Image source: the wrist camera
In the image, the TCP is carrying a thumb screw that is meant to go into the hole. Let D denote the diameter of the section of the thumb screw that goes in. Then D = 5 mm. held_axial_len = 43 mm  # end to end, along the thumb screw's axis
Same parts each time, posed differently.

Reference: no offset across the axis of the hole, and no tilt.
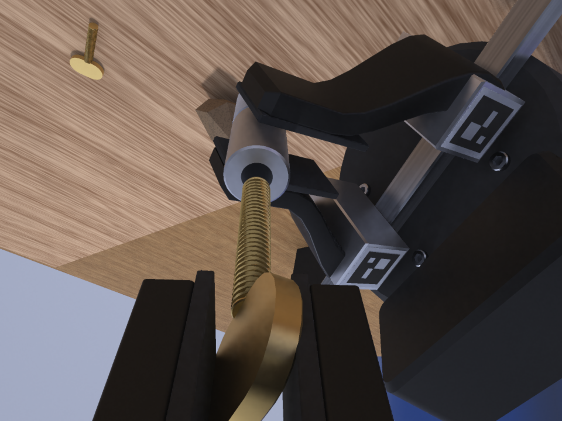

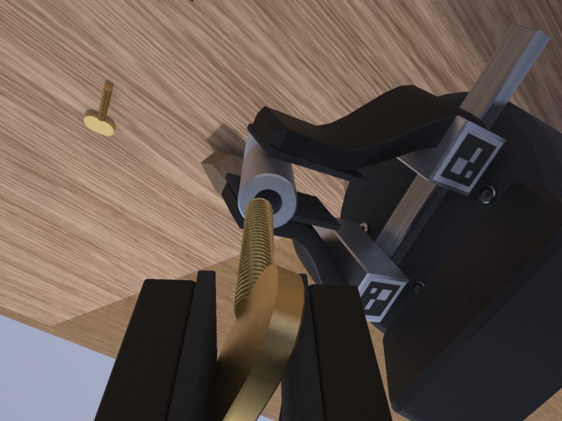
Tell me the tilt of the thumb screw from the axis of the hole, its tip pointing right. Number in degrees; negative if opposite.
+1
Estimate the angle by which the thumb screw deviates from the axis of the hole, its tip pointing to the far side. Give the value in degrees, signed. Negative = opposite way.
0

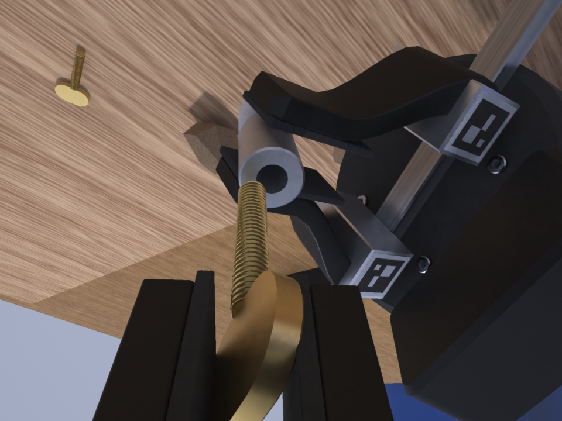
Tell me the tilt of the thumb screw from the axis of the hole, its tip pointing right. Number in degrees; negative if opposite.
+2
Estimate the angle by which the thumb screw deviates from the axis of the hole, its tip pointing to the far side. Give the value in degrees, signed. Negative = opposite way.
-2

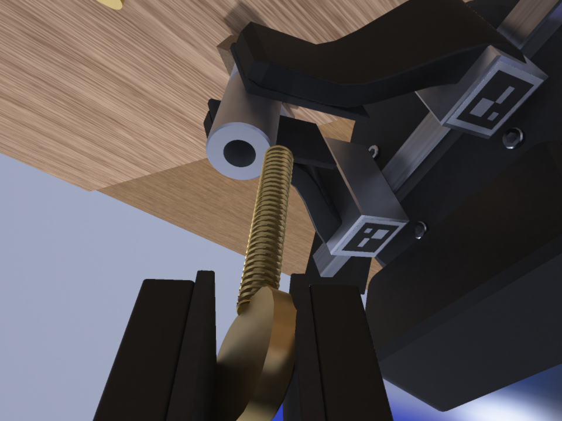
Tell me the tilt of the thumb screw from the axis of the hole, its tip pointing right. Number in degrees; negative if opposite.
0
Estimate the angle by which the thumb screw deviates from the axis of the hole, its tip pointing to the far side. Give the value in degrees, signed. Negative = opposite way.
-4

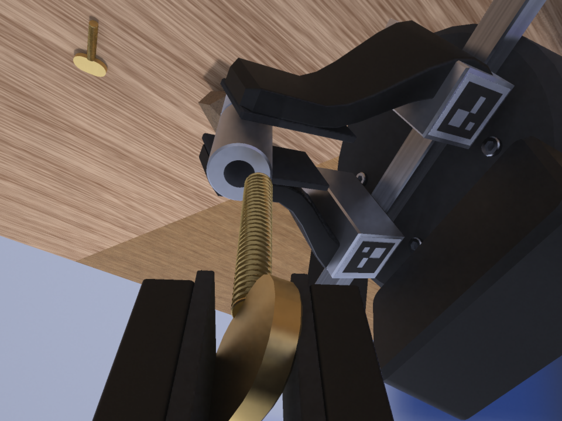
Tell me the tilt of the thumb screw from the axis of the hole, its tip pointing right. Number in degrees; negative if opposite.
0
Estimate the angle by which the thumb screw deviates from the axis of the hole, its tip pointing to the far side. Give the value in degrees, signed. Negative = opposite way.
0

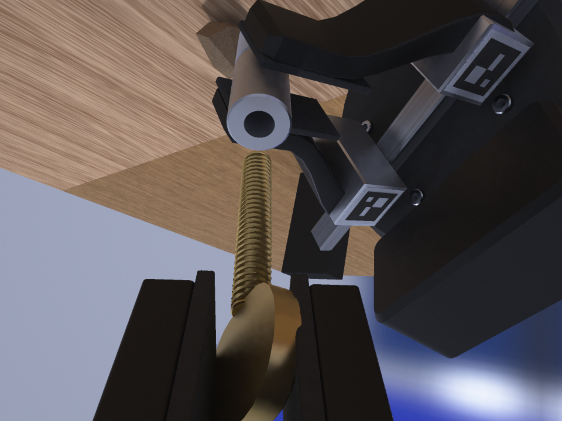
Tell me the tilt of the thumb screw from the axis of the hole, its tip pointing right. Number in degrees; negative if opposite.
0
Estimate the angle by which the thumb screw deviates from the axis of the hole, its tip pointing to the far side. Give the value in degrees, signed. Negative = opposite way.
0

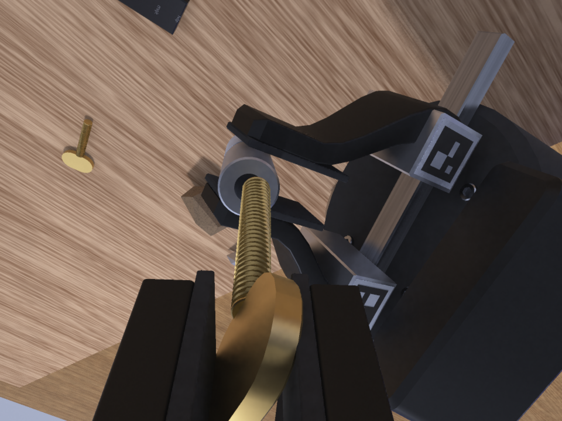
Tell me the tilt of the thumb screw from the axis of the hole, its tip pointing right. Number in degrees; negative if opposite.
+3
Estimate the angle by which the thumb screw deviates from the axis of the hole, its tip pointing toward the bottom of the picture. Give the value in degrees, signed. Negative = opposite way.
-15

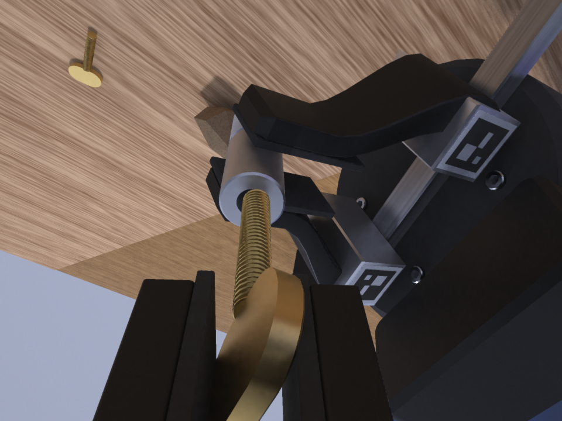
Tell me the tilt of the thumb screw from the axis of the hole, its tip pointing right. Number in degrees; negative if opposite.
0
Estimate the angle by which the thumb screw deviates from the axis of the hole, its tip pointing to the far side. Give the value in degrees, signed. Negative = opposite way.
+5
